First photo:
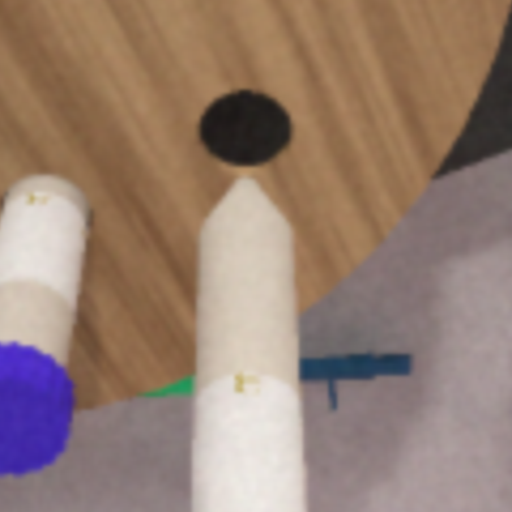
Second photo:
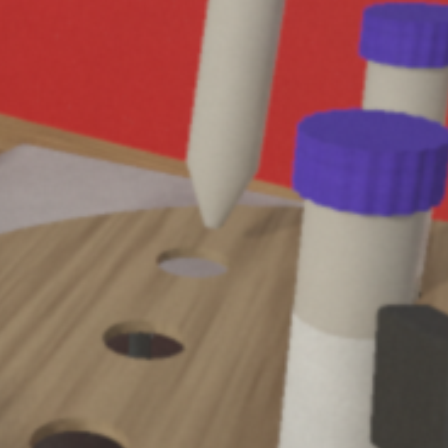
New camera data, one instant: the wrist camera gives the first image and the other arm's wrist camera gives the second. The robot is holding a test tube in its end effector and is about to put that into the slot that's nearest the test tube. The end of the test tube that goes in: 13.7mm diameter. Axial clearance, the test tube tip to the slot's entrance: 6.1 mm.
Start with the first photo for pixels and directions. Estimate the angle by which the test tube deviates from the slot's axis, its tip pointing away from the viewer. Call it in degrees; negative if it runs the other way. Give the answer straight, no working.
-7
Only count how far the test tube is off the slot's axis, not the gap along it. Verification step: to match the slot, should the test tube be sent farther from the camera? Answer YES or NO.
NO
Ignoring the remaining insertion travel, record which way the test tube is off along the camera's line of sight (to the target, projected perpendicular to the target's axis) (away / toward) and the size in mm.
Away, 5.7 mm
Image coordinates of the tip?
(245, 186)
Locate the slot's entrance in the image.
(245, 133)
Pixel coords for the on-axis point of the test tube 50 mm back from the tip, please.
(247, 435)
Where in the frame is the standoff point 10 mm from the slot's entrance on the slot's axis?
(245, 167)
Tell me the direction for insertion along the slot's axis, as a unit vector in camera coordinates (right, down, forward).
[0.01, -0.62, 0.78]
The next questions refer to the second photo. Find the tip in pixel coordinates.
(213, 225)
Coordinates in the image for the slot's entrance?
(193, 261)
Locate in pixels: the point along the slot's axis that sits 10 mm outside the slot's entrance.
(196, 214)
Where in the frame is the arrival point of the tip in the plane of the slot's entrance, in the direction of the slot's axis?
(211, 253)
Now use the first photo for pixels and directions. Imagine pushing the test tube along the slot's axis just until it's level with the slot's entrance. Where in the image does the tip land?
(245, 165)
